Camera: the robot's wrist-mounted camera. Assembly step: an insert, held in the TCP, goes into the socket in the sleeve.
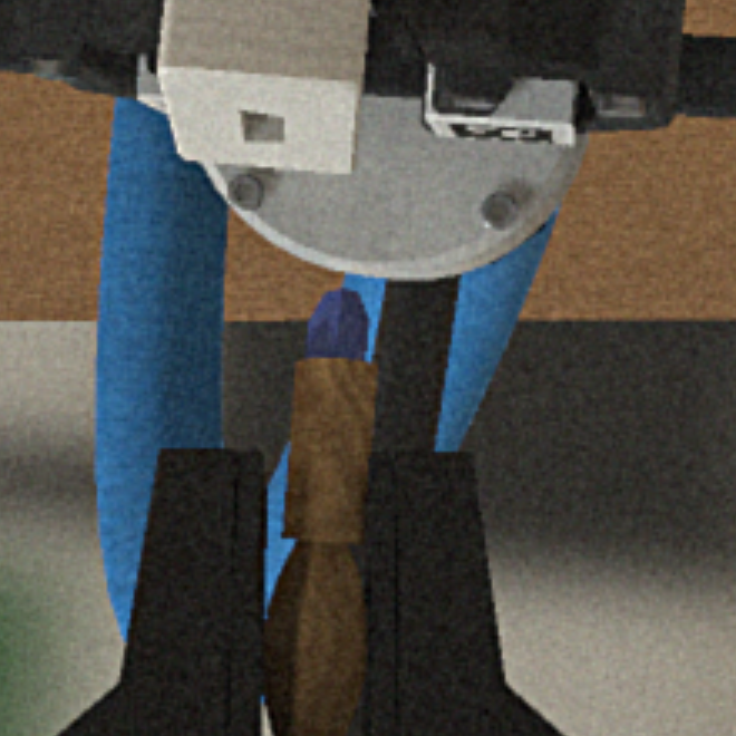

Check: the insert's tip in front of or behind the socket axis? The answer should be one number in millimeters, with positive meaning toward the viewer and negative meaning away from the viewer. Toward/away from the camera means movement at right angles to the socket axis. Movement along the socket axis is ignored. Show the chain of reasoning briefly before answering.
Tip at [342, 291], socket at [263, 127]
Gap along the axis ≈ 10.3 mm
Pushed straight in, it lands at [352, 178]
Its miss has a component of 40.9 px away from the viewer
Scale that way ≈ 4.39 px/mm
Offset = 40.9 / 4.39 = 9.3 mm
Answer: -9.3
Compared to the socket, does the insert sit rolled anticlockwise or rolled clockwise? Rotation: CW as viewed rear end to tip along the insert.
clockwise
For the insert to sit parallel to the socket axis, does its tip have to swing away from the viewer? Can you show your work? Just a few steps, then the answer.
If it were straight, the insert would be seen about 74° from end-on
It's seen about 80° from end-on
Its rear end leans 80 - 74 = 6° away from the viewer, so its tip points toward the viewer
Answer: yes
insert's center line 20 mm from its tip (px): [323, 526]
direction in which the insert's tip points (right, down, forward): [0.08, -0.99, 0.12]
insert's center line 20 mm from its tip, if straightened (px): [323, 525]
